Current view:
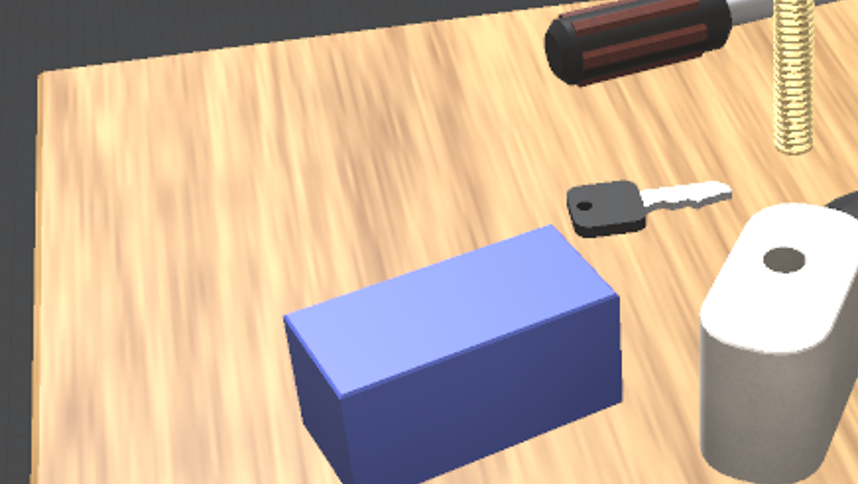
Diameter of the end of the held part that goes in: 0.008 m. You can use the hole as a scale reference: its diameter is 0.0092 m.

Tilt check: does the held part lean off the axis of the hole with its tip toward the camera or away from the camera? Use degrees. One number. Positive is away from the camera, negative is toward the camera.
-0.7
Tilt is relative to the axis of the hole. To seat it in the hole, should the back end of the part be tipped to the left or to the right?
right
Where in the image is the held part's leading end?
(794, 146)
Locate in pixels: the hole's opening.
(784, 260)
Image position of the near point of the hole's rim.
(784, 273)
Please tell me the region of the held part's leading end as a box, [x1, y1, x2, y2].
[775, 135, 813, 156]
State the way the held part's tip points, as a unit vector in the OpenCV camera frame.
[0.01, 0.80, 0.60]
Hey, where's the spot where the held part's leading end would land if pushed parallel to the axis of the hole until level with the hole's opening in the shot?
(789, 259)
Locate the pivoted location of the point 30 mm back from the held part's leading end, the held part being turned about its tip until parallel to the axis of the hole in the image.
(799, 13)
